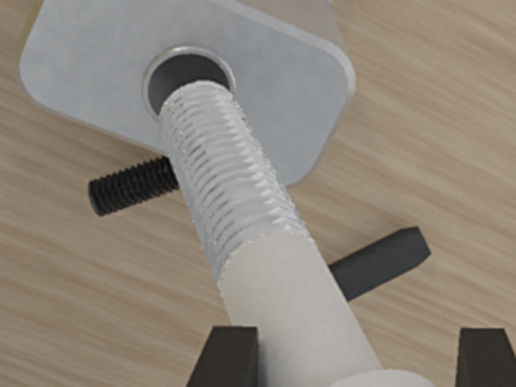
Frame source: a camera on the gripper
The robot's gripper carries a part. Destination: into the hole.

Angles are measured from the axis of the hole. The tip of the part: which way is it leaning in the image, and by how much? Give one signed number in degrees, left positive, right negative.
15°
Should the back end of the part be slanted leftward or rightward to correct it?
It should be slanted leftward.
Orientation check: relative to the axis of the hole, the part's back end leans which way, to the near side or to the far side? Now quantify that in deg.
Far side, 5°
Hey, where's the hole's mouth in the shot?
[189, 91]
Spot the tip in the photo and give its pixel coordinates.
[198, 115]
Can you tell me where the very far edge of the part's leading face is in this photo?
[193, 148]
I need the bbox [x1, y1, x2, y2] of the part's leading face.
[160, 82, 234, 148]
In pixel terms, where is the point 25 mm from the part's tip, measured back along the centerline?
[229, 183]
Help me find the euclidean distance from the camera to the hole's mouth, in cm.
19.7 cm
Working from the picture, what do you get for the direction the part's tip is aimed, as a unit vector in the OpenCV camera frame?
[-0.39, -0.37, 0.84]
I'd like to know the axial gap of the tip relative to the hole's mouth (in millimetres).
14.4 mm
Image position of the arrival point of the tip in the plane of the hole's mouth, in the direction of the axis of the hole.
[200, 89]
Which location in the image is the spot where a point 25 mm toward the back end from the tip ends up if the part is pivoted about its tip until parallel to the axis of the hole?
[192, 173]
